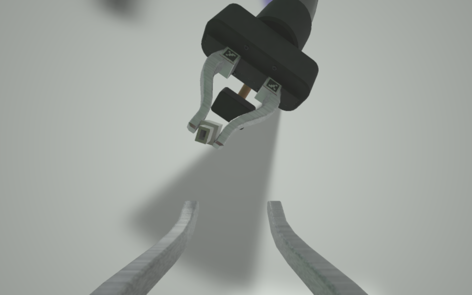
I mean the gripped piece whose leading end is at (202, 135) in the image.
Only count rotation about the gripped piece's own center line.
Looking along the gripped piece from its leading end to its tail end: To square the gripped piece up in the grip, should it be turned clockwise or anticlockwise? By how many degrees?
16° clockwise
